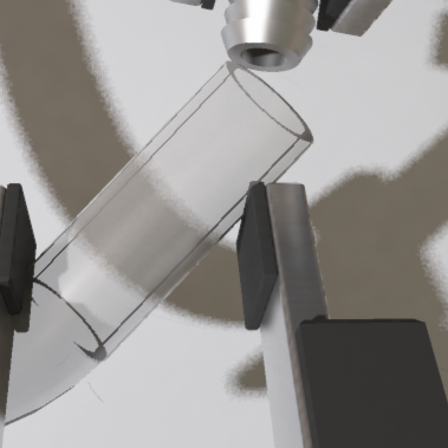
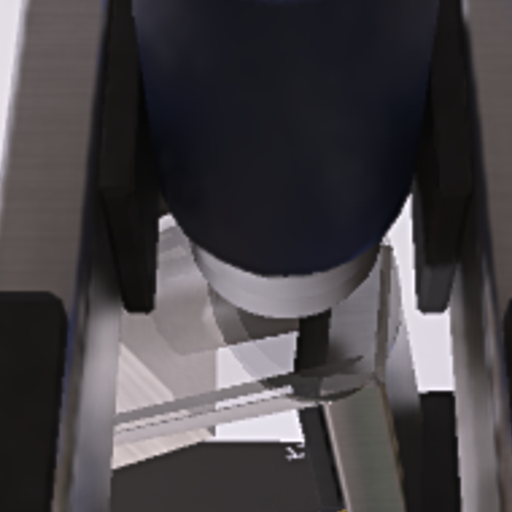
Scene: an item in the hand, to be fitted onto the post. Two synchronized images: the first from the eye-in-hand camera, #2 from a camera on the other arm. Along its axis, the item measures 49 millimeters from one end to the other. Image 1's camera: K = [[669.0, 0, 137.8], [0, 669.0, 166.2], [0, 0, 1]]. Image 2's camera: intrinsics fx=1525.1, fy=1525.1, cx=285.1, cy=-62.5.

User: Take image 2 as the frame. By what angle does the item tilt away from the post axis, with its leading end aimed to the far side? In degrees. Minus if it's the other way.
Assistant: -11
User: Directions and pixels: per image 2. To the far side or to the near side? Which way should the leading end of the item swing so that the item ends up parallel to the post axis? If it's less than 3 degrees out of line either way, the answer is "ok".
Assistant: far side
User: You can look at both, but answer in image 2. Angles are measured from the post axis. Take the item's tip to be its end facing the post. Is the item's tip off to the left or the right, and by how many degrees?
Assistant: The right, 33°
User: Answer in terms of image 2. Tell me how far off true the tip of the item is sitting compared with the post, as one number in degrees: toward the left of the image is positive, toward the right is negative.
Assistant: -33°
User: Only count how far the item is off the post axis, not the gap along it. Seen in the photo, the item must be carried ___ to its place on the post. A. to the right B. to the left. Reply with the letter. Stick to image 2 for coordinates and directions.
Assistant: B
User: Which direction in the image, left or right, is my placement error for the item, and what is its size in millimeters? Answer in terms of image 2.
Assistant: Right, 2 mm
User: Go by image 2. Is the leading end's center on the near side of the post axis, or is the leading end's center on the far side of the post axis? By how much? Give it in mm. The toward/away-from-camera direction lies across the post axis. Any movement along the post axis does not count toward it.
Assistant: 0 mm
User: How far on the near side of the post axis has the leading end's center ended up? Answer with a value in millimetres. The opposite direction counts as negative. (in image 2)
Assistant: 0
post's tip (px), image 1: (263, 57)
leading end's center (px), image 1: (268, 101)
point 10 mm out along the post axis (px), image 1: (254, 113)
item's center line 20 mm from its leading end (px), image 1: (185, 189)
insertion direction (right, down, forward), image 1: [0.19, -0.96, 0.21]
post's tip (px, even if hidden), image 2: (285, 243)
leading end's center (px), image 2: (310, 281)
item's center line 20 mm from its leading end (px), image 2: (193, 318)
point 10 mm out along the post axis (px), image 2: (285, 293)
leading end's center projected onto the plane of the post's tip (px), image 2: (311, 243)
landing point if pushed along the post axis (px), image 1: (275, 60)
